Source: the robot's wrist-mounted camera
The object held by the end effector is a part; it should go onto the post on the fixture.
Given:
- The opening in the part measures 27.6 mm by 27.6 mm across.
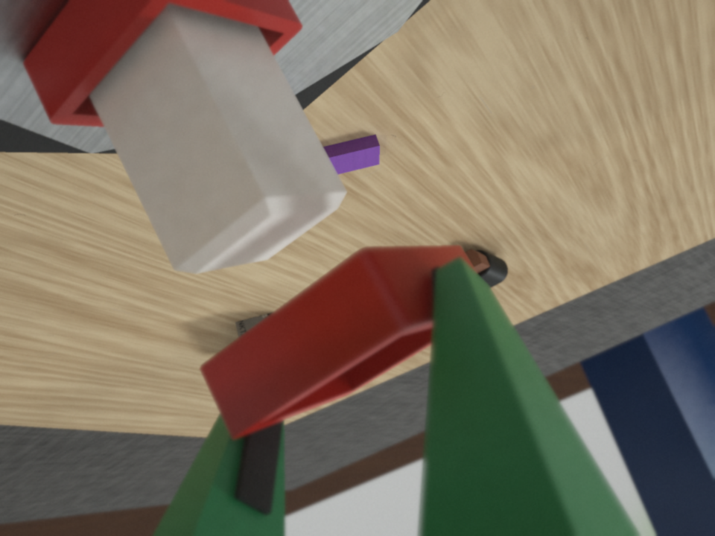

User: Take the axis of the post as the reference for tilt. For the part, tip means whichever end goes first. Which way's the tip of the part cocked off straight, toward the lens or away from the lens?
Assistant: Away

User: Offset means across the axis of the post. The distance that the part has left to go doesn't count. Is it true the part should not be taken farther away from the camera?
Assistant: No

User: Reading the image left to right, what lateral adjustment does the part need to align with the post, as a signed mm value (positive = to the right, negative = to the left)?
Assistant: -5.2 mm
